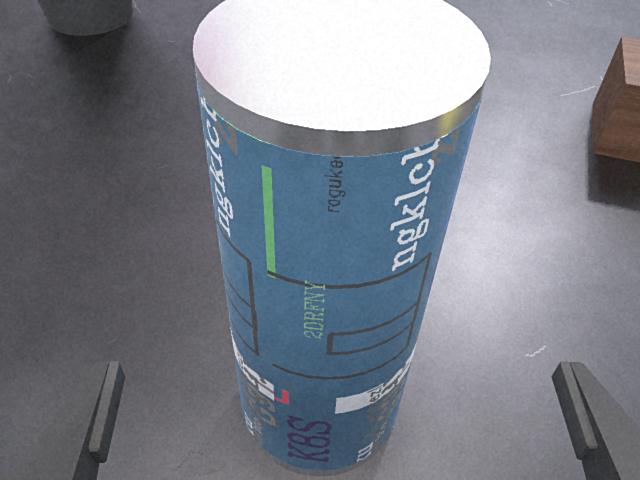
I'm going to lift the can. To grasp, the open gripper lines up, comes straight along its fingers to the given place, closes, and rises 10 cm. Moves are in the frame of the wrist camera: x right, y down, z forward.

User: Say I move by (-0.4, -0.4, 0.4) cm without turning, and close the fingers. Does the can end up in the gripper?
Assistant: No.

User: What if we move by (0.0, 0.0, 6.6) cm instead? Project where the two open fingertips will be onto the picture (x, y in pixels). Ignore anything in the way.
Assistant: (186, 326) and (480, 327)

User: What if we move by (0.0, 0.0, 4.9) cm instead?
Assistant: (173, 334) and (492, 335)
